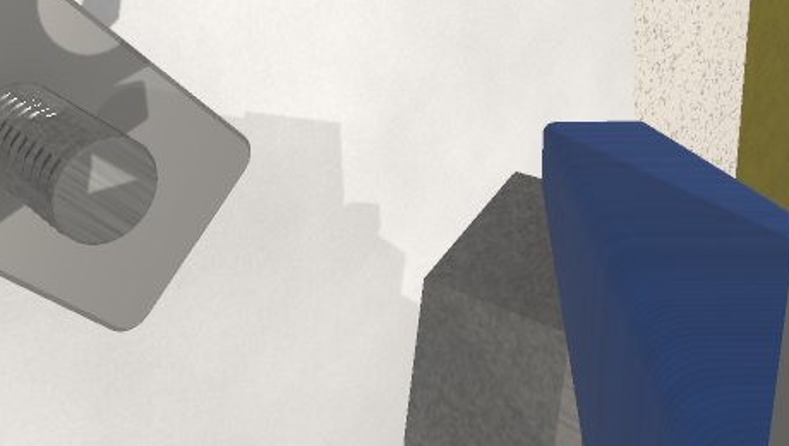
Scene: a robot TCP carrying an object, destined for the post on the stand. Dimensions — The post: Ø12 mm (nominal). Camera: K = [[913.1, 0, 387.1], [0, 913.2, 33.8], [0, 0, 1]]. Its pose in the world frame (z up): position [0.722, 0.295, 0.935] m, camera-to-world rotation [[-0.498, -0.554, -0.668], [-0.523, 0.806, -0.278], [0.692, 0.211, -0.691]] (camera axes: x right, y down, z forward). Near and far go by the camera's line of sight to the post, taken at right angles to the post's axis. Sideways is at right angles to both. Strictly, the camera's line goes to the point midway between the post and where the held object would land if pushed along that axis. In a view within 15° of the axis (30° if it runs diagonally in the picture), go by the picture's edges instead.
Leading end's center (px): [492, 323]
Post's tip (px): [108, 192]
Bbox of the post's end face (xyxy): [54, 138, 158, 246]
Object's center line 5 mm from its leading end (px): [555, 349]
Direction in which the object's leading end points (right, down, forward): [-0.78, -0.15, 0.61]
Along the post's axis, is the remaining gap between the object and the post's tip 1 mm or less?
No
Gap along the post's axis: 45.6 mm
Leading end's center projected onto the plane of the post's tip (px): [157, 137]
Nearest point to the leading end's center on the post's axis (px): [433, 414]
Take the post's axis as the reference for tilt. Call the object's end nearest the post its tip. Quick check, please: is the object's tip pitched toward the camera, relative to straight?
Yes
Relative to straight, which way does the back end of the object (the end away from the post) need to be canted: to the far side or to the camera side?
Camera side
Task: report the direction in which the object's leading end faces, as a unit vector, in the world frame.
[0.06, 0.12, -0.99]
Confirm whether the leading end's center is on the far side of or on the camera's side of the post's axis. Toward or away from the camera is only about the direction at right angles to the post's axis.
Far side
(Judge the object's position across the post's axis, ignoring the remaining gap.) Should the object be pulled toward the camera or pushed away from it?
pulled
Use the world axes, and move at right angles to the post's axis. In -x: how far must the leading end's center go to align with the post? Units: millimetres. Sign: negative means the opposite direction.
-1.0
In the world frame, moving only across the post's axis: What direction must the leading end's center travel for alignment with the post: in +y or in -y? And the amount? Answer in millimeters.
7.3 mm +y
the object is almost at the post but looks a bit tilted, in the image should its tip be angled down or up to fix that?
its tip should be angled up.
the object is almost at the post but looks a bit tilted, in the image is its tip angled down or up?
its tip is angled down.
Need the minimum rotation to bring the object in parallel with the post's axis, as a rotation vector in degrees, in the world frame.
[-7, 4, 0]
